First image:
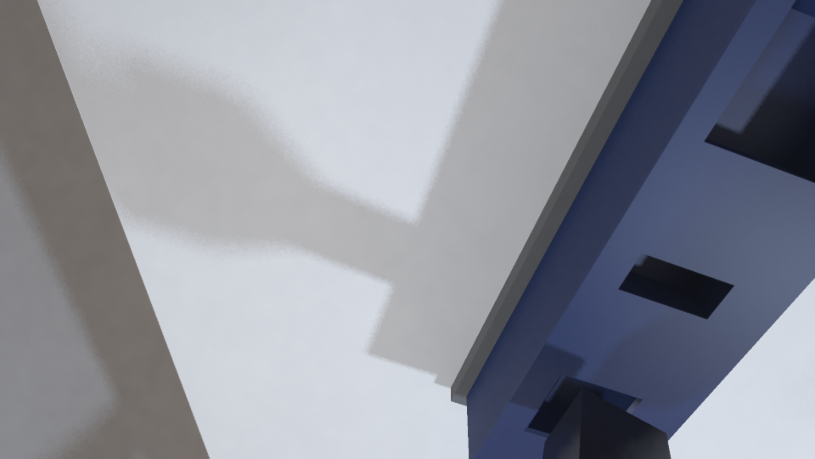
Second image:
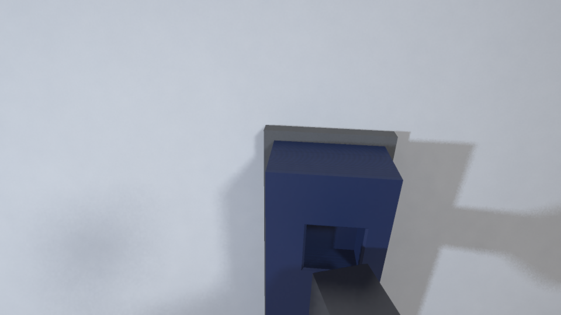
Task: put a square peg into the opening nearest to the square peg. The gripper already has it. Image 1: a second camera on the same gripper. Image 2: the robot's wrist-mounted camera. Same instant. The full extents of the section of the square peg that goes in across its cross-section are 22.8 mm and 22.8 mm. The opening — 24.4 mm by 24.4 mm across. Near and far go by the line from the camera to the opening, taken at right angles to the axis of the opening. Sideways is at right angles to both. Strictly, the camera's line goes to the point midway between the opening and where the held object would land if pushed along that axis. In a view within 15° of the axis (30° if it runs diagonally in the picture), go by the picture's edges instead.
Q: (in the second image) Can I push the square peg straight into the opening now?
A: No. Swing the square peg's rear end 18 degrees left and 3 degrees towards the camera, pivoting on its leading end. Move the square peg 7.4 mm towards the camera. Then push it straight in.
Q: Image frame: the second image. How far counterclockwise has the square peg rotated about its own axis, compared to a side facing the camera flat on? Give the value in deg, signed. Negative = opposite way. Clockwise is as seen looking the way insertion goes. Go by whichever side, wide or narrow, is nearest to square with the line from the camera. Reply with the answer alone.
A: -23
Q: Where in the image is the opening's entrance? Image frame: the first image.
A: (581, 415)
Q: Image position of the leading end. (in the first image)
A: (601, 434)
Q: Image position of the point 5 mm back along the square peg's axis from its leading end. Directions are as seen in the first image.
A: (602, 447)
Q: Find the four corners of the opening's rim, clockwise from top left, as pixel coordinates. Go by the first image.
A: (563, 376), (637, 400), (597, 451), (527, 429)
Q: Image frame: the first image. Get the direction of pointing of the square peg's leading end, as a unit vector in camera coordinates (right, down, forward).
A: [0.36, -0.31, 0.88]
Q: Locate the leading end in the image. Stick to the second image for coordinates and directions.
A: (336, 286)
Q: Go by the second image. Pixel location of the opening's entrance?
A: (333, 250)
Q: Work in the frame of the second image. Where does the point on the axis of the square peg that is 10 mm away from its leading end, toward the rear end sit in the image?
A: (346, 308)
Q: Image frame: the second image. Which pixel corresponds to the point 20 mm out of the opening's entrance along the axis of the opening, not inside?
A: (336, 288)
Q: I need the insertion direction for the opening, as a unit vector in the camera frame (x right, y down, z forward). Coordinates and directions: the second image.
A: [0.08, -0.44, 0.90]
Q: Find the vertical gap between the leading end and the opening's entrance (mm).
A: 12.7
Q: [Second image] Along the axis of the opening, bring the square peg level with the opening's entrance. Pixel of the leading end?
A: (334, 263)
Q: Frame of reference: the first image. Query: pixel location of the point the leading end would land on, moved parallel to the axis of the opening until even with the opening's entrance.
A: (589, 398)
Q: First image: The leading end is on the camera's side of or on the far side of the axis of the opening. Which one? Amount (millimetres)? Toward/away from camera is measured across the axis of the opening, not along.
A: 6.2 mm to the camera's side
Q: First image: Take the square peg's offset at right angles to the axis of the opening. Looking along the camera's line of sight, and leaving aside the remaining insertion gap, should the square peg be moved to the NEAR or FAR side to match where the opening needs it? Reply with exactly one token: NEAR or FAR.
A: FAR
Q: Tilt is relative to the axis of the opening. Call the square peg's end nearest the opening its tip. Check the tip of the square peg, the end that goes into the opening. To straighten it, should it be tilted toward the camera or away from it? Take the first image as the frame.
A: Toward the camera
